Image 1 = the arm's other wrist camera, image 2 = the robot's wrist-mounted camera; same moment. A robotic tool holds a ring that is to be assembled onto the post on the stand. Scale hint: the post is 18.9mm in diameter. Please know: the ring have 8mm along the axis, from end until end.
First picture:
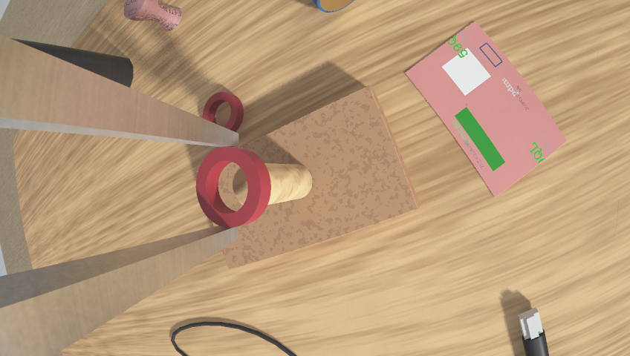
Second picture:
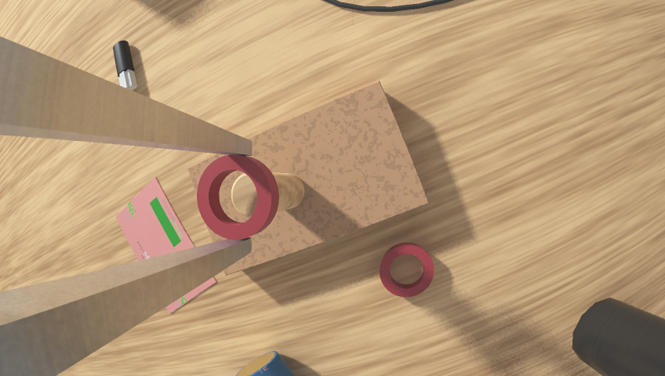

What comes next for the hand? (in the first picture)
It's lined up and straight, so slide it straight on.
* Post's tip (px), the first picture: (248, 185)
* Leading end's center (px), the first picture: (237, 186)
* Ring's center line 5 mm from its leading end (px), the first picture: (230, 186)
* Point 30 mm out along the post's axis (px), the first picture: (201, 189)
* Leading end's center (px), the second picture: (241, 196)
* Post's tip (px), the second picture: (250, 195)
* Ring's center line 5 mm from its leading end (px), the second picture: (235, 197)
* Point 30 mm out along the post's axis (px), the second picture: (212, 199)
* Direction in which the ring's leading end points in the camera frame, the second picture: [0.18, -0.02, 0.98]
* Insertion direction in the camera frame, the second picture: [0.18, -0.02, 0.98]
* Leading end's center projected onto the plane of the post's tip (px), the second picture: (250, 195)
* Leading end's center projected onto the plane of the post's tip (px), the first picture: (248, 185)

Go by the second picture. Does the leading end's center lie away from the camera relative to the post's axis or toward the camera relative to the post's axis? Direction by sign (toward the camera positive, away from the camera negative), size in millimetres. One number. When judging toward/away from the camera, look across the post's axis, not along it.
0
